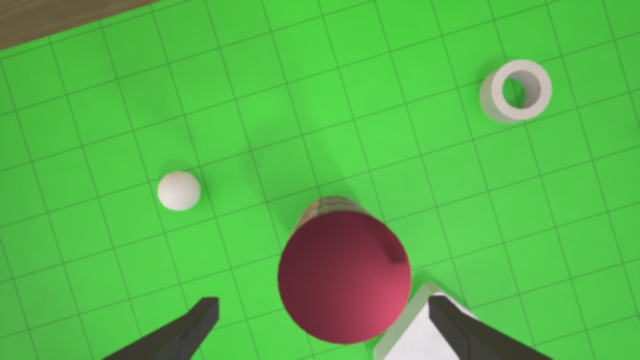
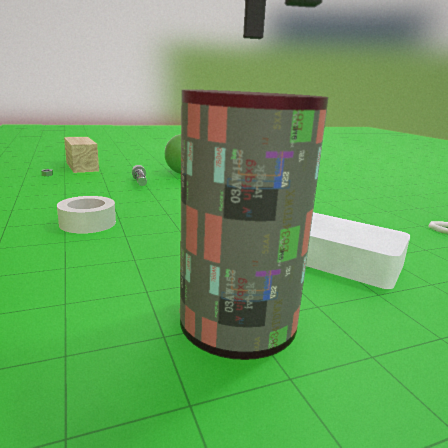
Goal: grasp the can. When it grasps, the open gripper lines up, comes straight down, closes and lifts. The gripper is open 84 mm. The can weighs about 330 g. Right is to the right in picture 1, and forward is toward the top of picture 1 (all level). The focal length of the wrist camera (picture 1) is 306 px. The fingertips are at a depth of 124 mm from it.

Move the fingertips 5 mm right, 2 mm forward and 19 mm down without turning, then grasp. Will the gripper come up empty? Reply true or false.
true

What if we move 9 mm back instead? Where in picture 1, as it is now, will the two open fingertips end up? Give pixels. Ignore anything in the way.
(219, 330) and (427, 329)
